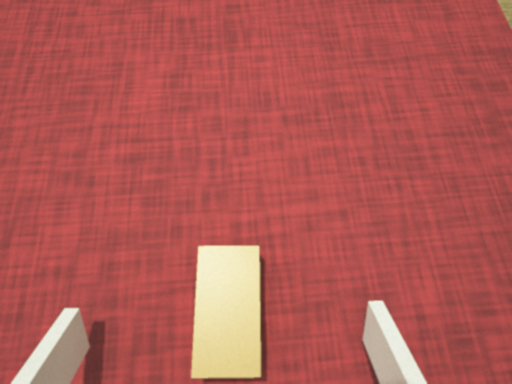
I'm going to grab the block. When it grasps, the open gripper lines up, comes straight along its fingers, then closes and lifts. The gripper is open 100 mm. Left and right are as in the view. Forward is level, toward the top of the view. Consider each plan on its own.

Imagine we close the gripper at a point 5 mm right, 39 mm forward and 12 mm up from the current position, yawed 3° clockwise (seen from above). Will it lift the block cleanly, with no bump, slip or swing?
No

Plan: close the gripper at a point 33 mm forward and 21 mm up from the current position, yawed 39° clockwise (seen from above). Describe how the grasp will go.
The fingers miss it, and close on air.

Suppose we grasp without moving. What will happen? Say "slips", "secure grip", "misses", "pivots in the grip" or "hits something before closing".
secure grip

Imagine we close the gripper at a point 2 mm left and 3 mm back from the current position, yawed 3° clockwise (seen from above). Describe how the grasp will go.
It's held firmly, and lifts cleanly.

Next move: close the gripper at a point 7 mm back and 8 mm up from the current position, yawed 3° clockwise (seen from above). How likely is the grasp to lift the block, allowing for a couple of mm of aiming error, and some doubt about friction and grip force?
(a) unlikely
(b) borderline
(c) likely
b
